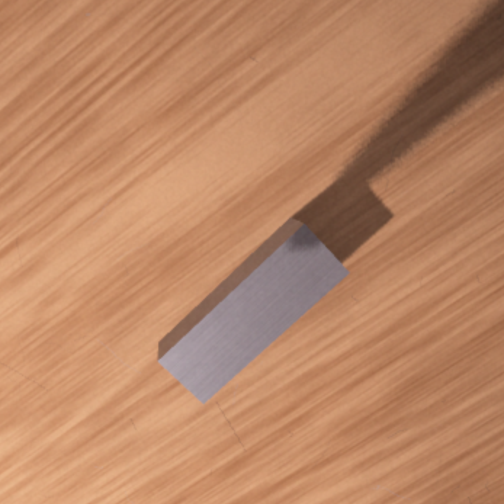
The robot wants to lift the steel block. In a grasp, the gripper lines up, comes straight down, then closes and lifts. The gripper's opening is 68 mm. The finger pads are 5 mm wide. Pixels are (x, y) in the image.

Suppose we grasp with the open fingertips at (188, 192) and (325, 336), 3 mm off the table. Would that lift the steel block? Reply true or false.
true
